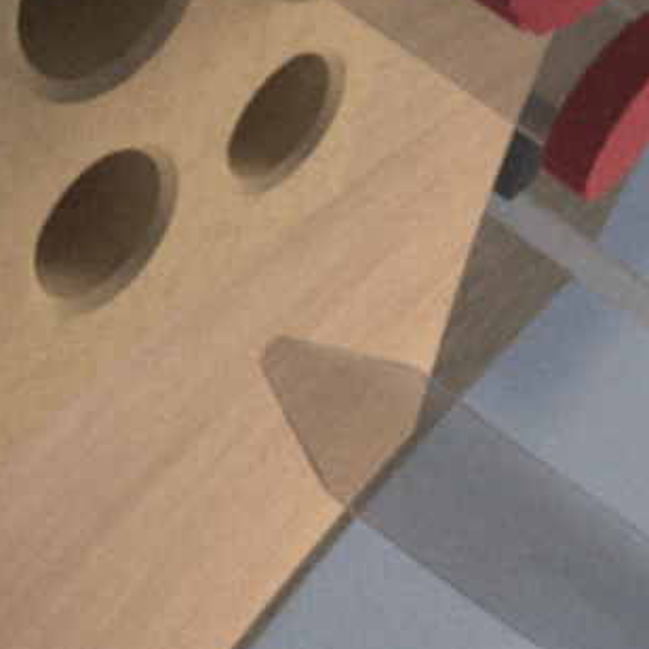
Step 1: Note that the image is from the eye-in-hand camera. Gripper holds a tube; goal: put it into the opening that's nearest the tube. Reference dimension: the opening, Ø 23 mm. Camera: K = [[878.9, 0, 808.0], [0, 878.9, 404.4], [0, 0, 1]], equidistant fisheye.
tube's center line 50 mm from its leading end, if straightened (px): [585, 585]
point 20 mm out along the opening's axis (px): [199, 317]
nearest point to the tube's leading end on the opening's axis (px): [249, 359]
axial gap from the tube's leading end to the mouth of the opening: 29.3 mm
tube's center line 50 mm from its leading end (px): [585, 585]
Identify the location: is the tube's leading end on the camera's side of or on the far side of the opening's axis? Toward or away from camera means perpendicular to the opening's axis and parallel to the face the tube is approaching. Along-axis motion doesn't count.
far side
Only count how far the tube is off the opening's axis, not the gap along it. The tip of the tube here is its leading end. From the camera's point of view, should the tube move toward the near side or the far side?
Toward the near side.
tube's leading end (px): [271, 350]
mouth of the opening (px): [107, 233]
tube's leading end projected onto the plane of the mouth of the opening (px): [131, 228]
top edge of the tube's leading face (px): [283, 335]
